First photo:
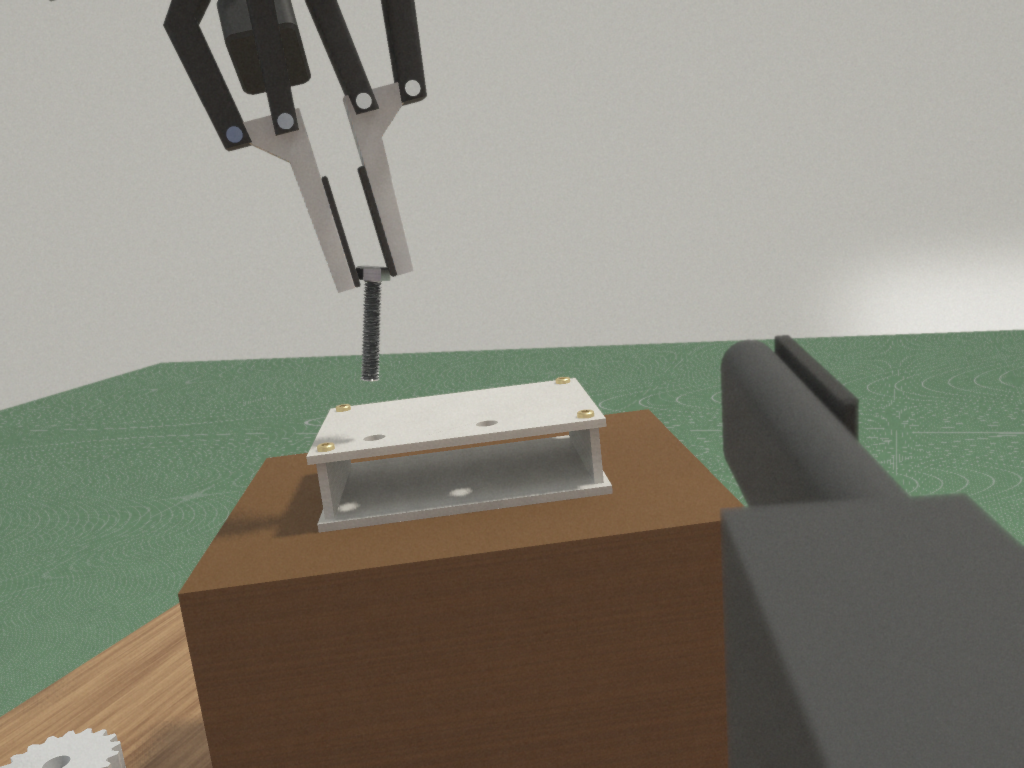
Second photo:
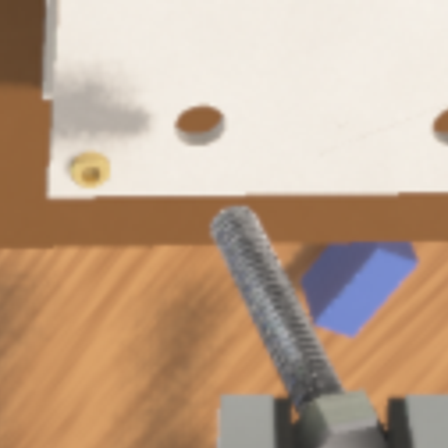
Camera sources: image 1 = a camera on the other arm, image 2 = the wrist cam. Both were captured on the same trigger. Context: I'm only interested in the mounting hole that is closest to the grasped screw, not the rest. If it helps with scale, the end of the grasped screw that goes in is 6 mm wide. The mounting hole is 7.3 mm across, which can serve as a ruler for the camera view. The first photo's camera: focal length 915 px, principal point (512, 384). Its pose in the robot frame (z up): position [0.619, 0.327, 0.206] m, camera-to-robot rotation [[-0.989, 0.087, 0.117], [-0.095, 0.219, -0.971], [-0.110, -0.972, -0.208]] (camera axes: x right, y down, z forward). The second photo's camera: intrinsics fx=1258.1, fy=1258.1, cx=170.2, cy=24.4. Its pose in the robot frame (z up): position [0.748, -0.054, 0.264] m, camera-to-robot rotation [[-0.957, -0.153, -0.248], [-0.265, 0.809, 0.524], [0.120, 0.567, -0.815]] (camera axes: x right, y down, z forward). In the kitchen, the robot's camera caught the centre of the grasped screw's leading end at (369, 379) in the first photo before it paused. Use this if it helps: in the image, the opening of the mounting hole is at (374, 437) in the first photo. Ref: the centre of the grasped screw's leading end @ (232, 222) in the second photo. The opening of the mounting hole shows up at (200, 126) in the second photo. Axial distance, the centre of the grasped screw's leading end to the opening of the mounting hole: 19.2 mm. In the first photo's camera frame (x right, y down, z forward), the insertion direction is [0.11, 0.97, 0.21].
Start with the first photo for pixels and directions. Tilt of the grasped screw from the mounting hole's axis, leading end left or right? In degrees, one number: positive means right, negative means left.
-10
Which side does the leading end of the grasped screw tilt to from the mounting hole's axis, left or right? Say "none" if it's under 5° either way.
Left
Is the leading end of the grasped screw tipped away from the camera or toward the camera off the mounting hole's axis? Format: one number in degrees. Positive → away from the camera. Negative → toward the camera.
-1
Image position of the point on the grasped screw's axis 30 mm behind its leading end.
(372, 286)
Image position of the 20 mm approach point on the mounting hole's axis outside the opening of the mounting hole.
(365, 378)
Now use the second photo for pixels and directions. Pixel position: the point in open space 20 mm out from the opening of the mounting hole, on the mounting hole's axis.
(222, 227)
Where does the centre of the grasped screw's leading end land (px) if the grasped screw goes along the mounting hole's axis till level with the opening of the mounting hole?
(209, 125)
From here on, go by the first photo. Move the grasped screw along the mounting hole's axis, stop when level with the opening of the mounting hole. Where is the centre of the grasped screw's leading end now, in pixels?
(378, 437)
